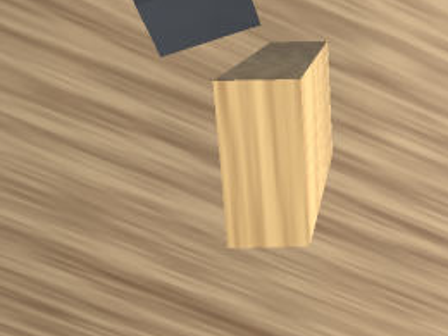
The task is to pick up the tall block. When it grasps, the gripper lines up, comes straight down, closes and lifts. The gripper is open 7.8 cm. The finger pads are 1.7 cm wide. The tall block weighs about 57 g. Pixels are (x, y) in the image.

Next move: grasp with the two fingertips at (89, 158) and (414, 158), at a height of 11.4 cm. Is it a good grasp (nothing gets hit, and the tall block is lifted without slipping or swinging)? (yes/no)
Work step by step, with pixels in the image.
Way in: clear.
The fingers overlap it by 0.4 cm from their tips.
Width at the pads: 2.0 cm
Once gripped, the pads press on it head-on.
Weight: about 57 g
Center of mass: (286, 125), 0.1 cm horizontally from the middle of where it's gripped
The pads can hold that.
Answer: yes
